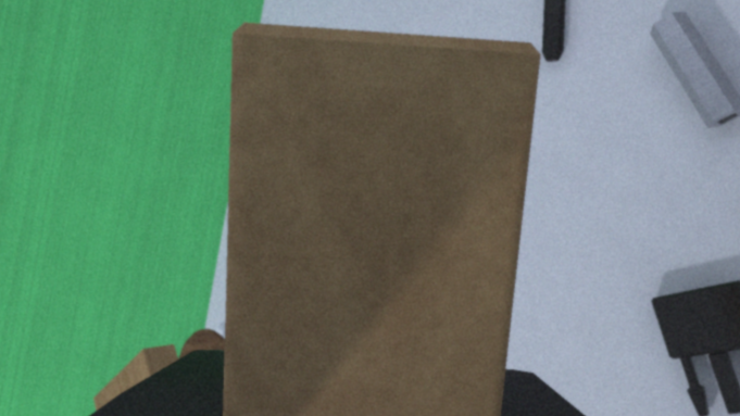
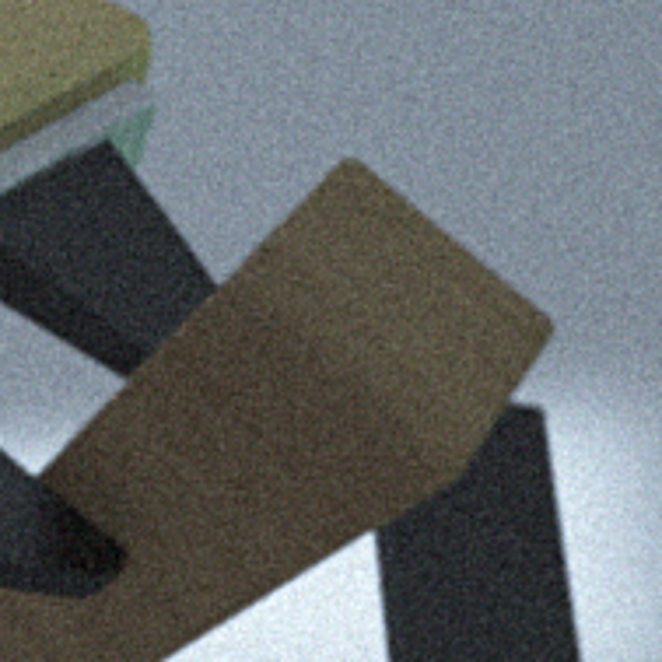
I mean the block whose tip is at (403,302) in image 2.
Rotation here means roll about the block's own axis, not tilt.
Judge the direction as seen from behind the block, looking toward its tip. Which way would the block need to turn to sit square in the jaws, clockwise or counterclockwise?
counterclockwise
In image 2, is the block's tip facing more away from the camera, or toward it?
toward
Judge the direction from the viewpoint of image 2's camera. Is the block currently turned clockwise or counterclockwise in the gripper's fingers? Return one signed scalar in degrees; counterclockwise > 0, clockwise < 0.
7
